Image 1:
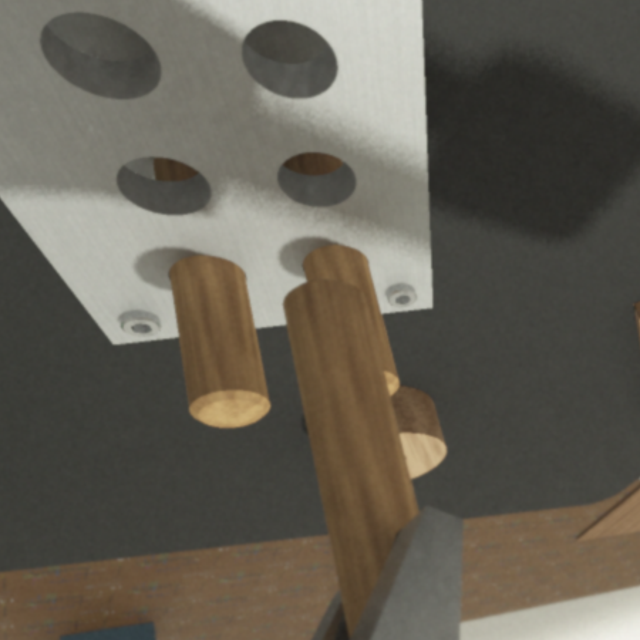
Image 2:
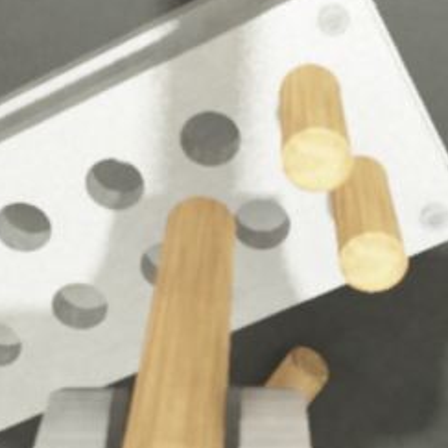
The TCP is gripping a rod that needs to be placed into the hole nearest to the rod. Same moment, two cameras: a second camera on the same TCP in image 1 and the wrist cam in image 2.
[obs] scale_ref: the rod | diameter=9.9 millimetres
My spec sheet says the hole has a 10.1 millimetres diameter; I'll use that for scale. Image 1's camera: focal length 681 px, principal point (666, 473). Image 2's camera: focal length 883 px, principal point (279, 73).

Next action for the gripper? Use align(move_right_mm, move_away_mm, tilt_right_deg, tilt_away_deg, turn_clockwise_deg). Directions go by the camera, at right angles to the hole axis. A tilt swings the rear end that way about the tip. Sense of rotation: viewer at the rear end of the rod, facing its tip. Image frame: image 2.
align(-0.4, -2.8, -1, 0, 0)
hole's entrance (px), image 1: (317, 180)
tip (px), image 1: (324, 298)
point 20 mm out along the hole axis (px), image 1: (345, 296)
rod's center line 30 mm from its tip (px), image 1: (372, 510)
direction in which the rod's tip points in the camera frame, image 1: [-0.33, -0.90, 0.29]
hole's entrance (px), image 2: (210, 139)
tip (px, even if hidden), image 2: (201, 223)
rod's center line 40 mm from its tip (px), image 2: (175, 434)
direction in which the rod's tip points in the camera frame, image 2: [-0.02, -0.38, 0.93]
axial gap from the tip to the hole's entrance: 21 mm
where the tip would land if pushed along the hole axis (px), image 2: (210, 154)
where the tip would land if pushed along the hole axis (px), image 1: (296, 174)
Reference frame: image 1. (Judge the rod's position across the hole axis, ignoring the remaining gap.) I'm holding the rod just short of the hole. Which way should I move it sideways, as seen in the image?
Right.
